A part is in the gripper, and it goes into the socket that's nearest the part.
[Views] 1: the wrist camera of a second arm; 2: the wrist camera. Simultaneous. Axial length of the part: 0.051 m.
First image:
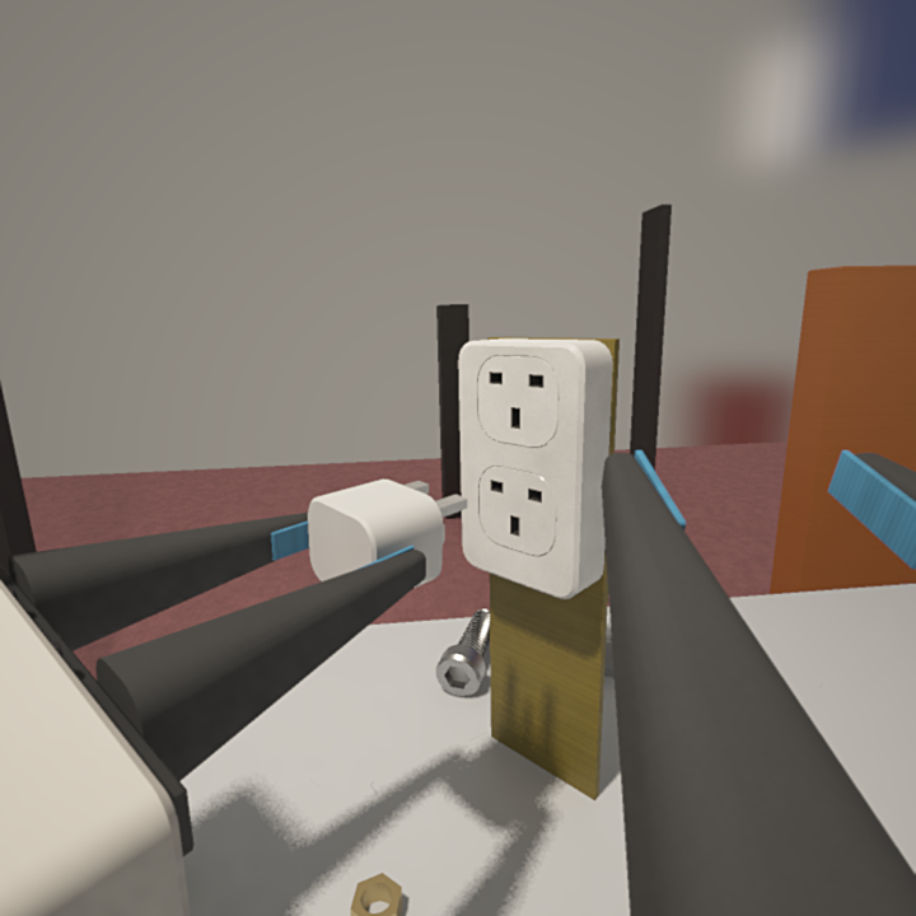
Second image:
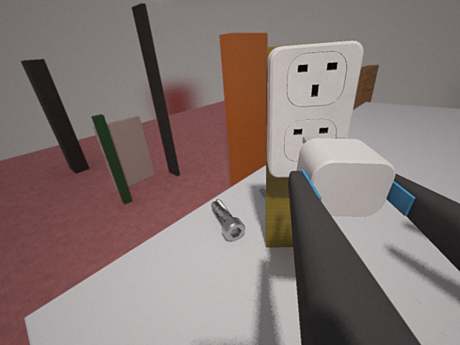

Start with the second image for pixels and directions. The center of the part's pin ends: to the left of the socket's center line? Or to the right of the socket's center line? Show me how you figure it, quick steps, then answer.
Leading end at (320, 152), socket at (309, 141)
Gap along the axis ≈ 42.9 mm
Pushed straight in, it lands at (305, 132)
Its miss has a component of 5.7 px left
Scale that way ≈ 1.14 px/mm
Offset = 5.7 / 1.14 = 5.0 mm
Answer: Left
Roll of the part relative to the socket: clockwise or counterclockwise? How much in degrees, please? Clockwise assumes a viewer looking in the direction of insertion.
Clockwise, 4 degrees
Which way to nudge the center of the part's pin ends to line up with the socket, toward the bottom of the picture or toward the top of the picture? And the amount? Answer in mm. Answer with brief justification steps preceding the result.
Leading end at (320, 152), socket at (309, 141)
Gap along the axis ≈ 42.9 mm
Pushed straight in, it lands at (305, 132)
Its miss has a component of 8.8 px toward the top of the picture
Scale that way ≈ 1.09 px/mm
Offset = 8.8 / 1.09 = 8.1 mm
Answer: Down, 8.1 mm
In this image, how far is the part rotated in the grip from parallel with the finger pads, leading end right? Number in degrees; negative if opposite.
+4
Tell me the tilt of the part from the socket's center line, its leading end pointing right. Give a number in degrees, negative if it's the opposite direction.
+1
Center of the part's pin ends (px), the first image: (442, 515)
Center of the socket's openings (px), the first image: (515, 510)
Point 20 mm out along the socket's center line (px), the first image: (486, 522)
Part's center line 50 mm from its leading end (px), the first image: (340, 552)
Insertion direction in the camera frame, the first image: [0.68, -0.19, 0.70]
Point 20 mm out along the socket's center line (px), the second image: (316, 150)
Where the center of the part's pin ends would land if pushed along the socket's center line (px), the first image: (507, 491)
